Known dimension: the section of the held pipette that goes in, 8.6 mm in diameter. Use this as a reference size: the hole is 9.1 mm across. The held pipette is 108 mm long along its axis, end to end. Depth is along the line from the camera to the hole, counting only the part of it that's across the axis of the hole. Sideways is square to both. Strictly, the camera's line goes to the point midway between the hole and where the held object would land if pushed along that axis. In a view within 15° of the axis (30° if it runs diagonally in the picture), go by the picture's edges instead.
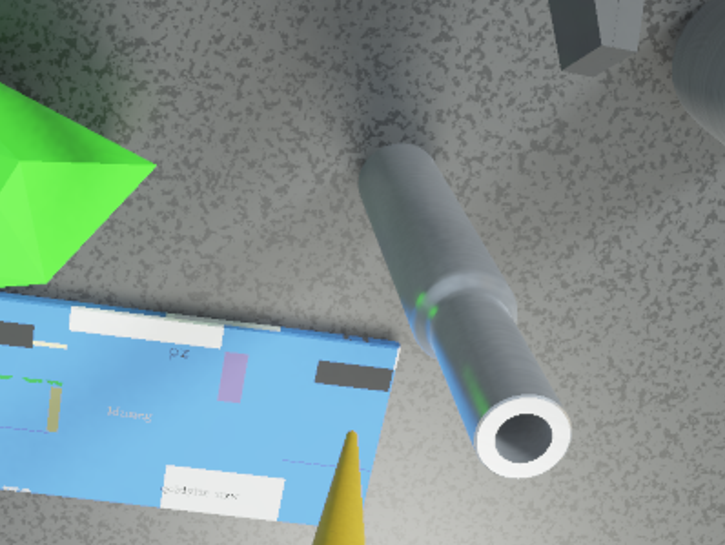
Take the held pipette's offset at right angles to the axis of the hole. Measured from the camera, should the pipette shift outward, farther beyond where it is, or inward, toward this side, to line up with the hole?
Outward

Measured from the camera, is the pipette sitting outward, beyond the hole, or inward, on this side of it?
Inward

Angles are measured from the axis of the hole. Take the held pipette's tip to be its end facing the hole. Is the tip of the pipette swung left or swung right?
It's swung right.

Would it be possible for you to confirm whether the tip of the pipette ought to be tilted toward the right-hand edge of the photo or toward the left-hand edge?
It ought to be tilted toward the left-hand edge.
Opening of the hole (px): [523, 438]
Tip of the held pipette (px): [351, 435]
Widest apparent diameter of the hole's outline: 59 px
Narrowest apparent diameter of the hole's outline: 49 px
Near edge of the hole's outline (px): [515, 415]
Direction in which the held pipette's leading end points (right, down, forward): [0.18, -0.42, 0.89]
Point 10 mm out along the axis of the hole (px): [540, 473]
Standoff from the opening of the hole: 1.9 mm
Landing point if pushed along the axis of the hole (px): [350, 429]
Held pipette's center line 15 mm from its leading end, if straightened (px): [364, 488]
